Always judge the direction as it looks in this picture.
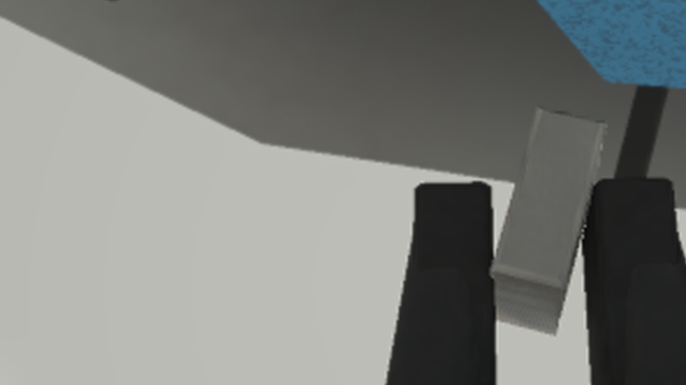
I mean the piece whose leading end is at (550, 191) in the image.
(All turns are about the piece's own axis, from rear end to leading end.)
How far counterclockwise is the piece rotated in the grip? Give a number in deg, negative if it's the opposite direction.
-17
